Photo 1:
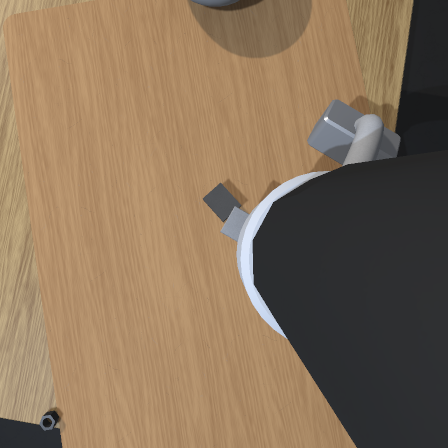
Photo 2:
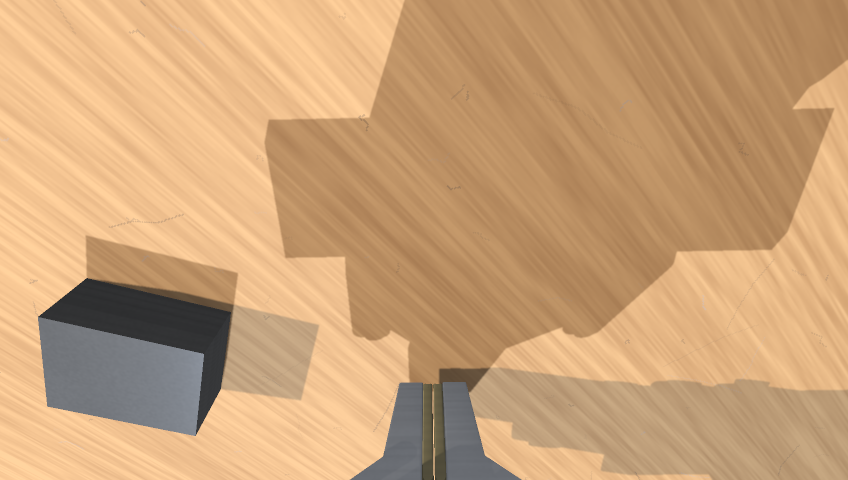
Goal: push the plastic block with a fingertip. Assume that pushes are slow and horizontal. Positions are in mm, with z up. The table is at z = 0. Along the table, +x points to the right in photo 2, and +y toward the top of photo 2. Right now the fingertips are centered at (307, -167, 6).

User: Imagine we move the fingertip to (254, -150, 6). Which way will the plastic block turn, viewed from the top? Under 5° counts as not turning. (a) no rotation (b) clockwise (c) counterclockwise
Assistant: c

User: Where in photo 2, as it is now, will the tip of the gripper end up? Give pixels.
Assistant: (170, 345)

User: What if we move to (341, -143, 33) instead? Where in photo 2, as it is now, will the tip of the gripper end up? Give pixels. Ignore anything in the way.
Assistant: (676, 435)
